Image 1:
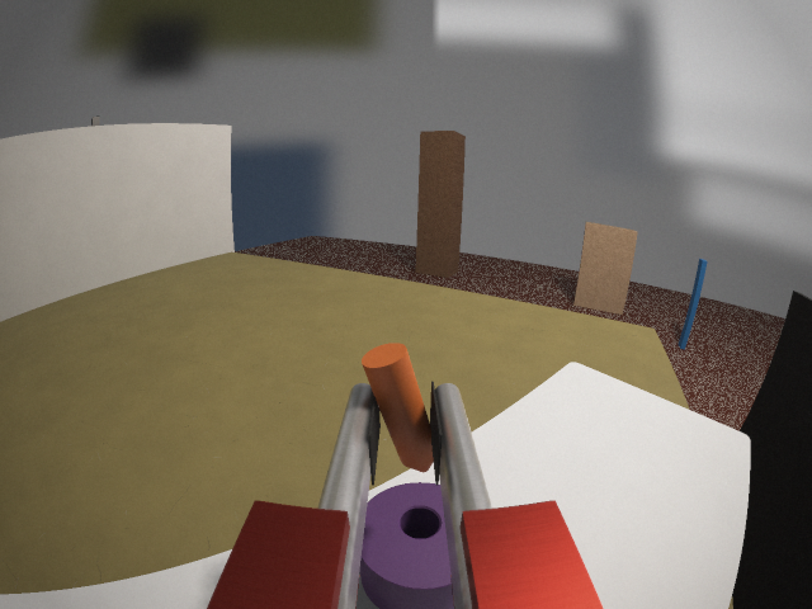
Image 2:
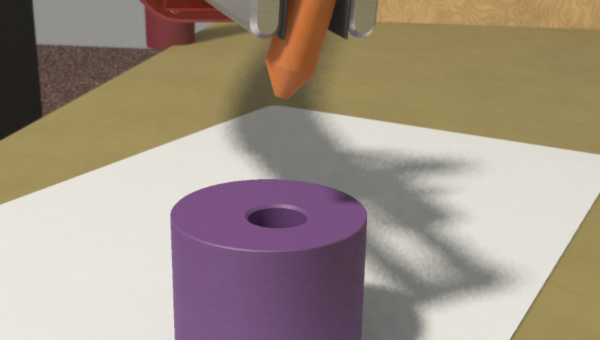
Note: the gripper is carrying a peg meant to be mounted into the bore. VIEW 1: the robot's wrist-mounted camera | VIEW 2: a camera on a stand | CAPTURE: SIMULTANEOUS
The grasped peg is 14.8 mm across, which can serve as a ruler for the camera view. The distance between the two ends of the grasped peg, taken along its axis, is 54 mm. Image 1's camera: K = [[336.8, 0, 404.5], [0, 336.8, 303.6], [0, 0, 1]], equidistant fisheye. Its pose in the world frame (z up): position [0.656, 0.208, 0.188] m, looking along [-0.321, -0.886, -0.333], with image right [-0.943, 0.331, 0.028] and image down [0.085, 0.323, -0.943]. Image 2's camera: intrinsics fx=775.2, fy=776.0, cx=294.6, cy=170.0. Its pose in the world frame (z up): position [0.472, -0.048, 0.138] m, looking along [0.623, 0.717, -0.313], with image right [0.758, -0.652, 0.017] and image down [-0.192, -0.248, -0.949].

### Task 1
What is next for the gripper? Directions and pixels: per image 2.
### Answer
Swing the peg's tail end 16° to the left and 6° nearer to the camera, pivoting on its tip. Then push it straight in.
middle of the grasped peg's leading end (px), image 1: (424, 468)
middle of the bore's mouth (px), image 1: (420, 521)
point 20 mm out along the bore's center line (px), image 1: (422, 497)
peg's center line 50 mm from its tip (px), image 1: (387, 365)
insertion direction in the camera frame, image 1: [-0.03, 0.94, 0.33]
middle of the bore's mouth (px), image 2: (277, 215)
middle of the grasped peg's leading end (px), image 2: (281, 97)
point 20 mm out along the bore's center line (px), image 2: (278, 154)
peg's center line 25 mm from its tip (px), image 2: (305, 13)
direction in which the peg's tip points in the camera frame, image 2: [-0.28, 0.94, 0.19]
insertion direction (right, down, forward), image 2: [-0.02, 0.95, 0.31]
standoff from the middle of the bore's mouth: 37.8 mm
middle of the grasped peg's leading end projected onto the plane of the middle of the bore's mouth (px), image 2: (279, 216)
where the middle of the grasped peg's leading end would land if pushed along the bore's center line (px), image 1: (419, 520)
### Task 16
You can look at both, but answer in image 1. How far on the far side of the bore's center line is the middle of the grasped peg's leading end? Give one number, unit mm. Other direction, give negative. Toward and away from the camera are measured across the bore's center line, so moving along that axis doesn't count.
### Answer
1.0
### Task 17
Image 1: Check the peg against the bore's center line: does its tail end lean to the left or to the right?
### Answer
left
